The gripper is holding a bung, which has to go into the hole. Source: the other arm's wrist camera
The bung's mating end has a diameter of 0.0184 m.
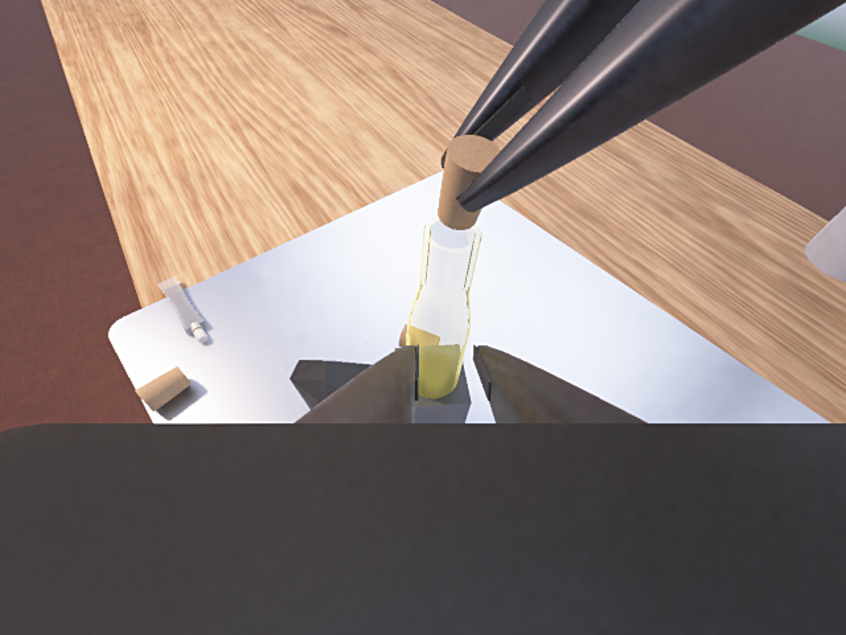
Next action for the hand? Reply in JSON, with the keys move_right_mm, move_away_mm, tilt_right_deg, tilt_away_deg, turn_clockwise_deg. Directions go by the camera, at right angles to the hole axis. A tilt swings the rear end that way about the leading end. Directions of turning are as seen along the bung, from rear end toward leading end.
{"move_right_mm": -0.7, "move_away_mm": -0.9, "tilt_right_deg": -6, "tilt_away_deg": 6, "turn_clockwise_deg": 0}

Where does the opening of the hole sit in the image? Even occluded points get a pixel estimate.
(452, 232)

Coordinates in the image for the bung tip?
(457, 215)

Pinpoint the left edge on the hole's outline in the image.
(430, 229)

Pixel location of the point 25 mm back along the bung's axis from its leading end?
(472, 164)

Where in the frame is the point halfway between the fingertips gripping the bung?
(453, 186)

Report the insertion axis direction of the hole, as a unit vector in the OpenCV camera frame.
[-0.06, 0.62, 0.78]

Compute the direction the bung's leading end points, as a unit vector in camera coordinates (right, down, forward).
[-0.14, 0.51, 0.85]

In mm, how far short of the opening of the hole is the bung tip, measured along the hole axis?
9 mm

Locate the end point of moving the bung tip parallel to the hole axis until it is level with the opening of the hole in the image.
(454, 231)

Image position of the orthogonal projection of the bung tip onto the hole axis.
(455, 216)
